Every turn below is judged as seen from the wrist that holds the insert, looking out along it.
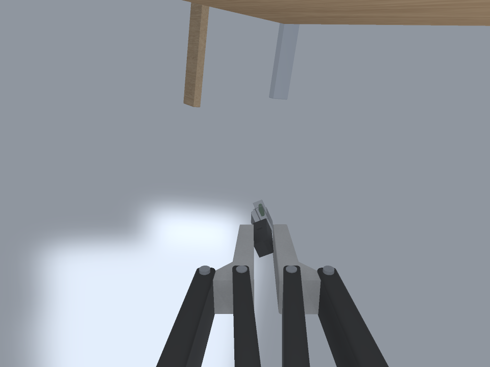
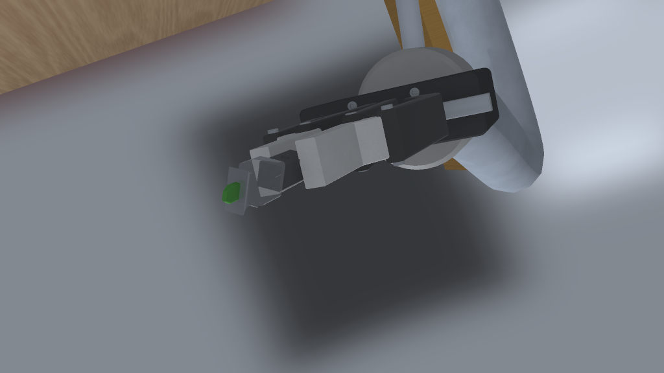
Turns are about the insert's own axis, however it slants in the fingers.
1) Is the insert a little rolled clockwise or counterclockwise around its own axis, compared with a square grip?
counterclockwise

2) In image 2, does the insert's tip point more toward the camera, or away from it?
toward
